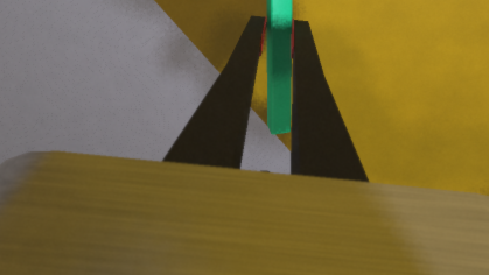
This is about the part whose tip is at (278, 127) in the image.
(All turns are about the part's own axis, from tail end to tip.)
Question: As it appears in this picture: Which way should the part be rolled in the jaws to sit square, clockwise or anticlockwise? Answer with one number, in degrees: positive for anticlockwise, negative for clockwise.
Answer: -16.8

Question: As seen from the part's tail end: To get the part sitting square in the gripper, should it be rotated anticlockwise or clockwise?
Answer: Clockwise
